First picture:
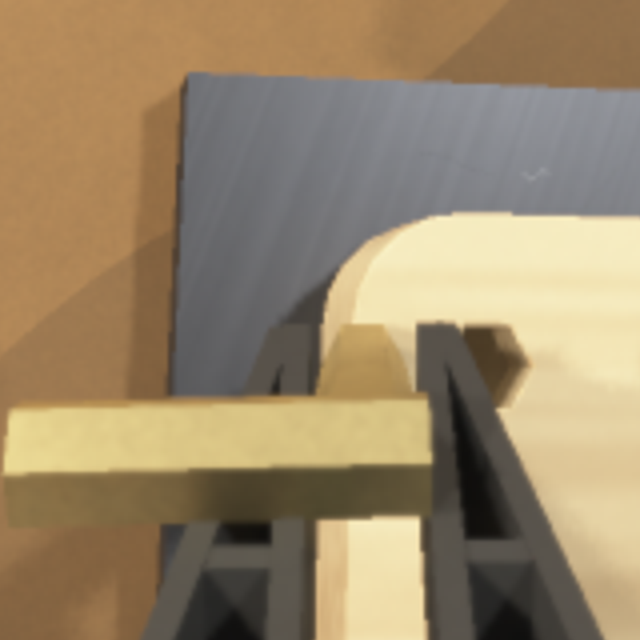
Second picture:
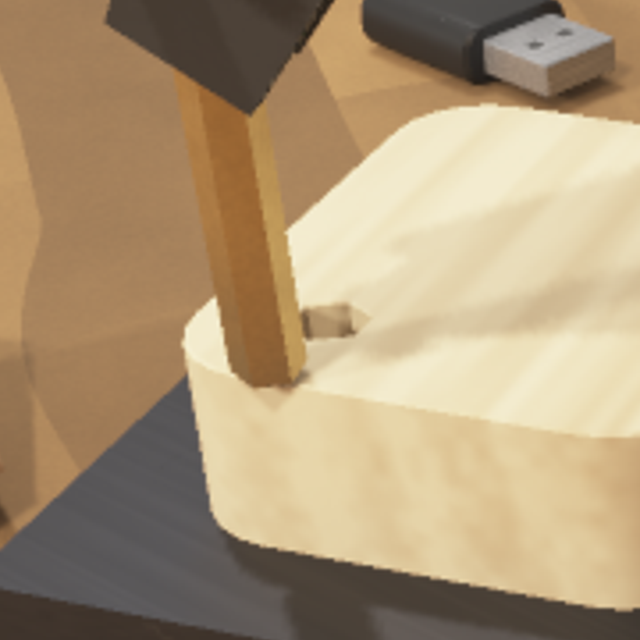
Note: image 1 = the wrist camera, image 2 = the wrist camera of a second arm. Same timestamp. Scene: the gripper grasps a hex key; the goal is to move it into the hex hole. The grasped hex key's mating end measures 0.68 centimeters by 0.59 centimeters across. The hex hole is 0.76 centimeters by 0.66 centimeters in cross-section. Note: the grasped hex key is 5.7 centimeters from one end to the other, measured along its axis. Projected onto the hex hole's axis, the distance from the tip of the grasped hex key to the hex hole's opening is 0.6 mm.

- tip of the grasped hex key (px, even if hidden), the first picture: x=363, y=361
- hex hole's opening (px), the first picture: x=488, y=366
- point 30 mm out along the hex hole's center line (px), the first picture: x=587, y=375
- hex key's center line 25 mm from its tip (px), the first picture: x=364, y=395
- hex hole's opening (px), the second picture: x=329, y=319
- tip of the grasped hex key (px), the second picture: x=269, y=368
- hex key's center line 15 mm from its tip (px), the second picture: x=244, y=230
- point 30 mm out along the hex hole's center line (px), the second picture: x=286, y=8
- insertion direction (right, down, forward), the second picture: [0.00, 0.81, 0.58]
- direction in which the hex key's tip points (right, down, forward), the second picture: [-0.03, 0.70, 0.71]
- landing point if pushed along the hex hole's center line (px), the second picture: x=270, y=374
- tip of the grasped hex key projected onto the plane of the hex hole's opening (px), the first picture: x=362, y=361
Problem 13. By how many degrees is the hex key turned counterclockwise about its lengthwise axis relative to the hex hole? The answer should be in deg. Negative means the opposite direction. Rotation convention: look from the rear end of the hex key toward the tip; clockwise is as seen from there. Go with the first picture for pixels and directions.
3
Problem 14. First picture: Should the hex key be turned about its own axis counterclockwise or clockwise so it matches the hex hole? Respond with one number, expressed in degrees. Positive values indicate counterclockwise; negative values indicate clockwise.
-3
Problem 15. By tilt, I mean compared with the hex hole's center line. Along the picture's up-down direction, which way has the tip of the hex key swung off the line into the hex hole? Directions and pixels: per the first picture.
Upward
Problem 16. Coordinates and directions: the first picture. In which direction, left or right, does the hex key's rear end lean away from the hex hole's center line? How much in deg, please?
9° left
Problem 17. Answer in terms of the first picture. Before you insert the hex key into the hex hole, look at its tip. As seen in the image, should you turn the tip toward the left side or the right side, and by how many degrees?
The left side, 9 degrees
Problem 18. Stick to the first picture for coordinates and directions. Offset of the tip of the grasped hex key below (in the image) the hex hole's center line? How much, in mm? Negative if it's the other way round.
-0.5
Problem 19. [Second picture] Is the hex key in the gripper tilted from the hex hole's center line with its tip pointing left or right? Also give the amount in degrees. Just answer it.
1° right
